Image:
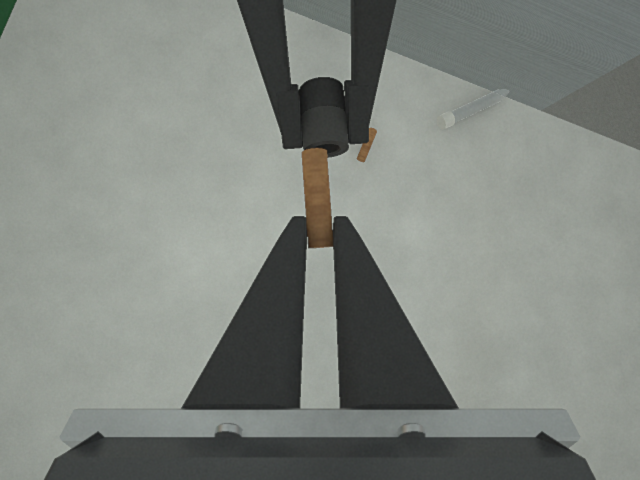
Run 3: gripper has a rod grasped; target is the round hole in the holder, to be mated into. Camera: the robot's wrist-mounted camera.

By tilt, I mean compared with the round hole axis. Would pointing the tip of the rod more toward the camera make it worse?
Yes

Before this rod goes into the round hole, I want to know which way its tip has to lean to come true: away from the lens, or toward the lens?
Away from the lens

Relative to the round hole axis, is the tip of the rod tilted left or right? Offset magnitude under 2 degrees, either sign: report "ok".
ok

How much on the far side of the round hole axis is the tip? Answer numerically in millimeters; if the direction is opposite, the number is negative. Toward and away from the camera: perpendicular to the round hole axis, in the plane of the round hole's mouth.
0.1

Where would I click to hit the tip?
[314, 152]

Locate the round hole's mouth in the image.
[326, 149]

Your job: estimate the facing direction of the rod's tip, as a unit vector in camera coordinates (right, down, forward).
[-0.07, -1.00, 0.05]

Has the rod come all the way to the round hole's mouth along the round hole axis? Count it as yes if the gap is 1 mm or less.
Yes

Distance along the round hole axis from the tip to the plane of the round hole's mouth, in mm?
0.5 mm

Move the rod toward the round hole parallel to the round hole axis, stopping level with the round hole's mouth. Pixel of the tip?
[314, 151]

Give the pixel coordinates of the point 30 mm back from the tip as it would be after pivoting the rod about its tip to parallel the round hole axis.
[320, 231]
